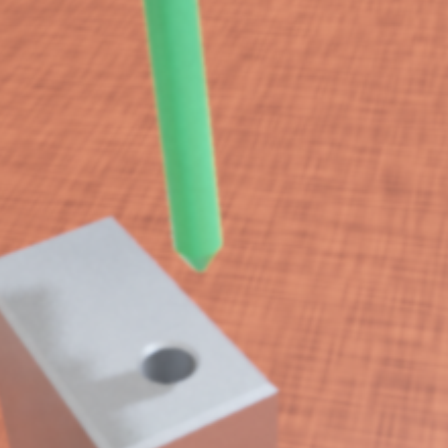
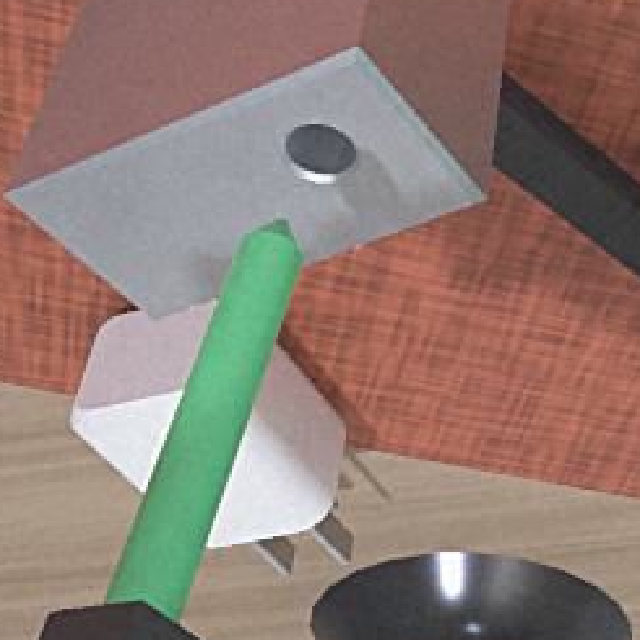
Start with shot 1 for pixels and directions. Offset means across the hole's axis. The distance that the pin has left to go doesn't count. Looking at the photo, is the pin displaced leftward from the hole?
No
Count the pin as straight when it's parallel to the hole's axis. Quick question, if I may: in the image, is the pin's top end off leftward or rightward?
It is off 2.7° leftward.
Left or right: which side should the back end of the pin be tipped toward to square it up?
Right
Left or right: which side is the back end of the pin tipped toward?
Left
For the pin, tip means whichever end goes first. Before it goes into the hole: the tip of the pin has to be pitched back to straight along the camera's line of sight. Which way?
Away from the lens
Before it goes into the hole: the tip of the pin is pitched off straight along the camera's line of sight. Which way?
Toward the lens
